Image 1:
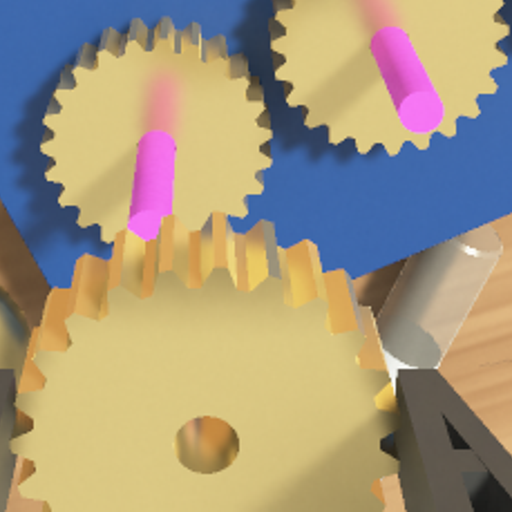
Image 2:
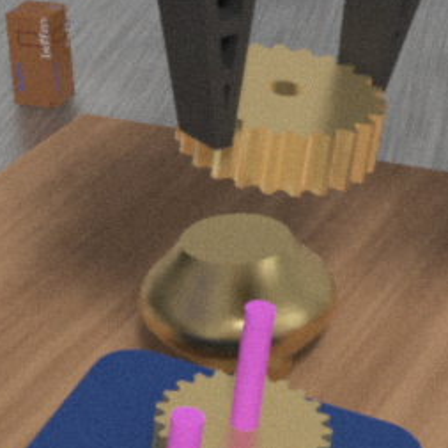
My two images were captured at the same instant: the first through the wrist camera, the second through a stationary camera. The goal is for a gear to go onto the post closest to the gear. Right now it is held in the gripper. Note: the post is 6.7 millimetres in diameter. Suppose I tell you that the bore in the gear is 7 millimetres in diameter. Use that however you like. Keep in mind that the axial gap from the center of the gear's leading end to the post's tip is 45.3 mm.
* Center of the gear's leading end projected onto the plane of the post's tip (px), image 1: (205, 200)
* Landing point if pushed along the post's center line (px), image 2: (249, 331)
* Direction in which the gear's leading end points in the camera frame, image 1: [-0.01, -0.25, 0.97]
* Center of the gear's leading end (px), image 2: (276, 145)
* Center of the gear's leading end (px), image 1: (205, 375)
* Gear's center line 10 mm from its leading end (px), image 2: (283, 101)
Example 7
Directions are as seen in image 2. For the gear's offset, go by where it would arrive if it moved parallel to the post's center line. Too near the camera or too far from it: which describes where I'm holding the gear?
Too near the camera.
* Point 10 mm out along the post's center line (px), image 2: (266, 270)
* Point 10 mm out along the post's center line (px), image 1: (146, 262)
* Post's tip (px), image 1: (149, 230)
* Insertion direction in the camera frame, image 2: [-0.14, 0.87, 0.48]
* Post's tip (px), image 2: (260, 308)
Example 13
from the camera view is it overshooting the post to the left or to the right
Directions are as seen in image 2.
to the left
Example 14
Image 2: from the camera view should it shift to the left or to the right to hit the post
to the right
